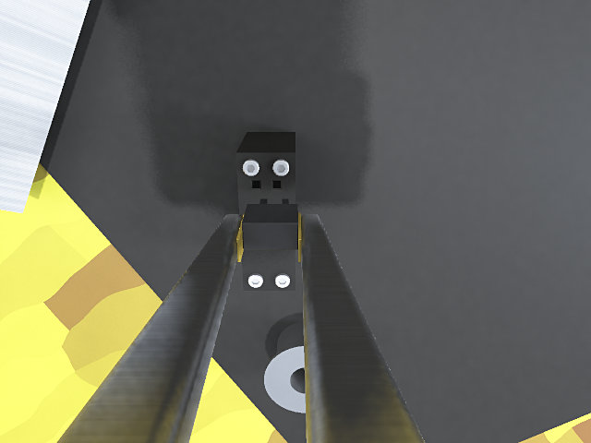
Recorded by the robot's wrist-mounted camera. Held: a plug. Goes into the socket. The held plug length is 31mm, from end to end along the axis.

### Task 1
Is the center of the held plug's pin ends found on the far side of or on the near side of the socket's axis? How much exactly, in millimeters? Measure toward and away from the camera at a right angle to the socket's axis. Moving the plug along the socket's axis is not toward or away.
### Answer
3.1 mm to the far side

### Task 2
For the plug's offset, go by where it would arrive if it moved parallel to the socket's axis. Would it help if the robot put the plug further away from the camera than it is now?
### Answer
No

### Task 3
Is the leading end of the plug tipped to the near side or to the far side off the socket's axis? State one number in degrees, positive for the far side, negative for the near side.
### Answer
0

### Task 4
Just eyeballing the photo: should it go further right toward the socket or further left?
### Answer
It should go further left.

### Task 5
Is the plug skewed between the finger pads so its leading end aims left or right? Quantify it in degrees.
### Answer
0 degrees

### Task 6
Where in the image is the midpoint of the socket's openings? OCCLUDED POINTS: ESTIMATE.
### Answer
[266, 184]

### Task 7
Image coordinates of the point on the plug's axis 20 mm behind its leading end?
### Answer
[272, 222]

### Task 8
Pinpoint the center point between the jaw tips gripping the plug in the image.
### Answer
[272, 222]

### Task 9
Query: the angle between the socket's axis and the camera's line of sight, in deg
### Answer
18

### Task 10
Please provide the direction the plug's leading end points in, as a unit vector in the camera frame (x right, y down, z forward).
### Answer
[0.00, -0.39, 0.92]

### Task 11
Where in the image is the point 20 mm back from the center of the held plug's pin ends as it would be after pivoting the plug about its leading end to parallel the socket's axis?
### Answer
[272, 222]

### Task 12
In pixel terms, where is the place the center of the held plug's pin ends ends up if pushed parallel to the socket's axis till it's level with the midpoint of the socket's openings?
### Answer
[275, 194]
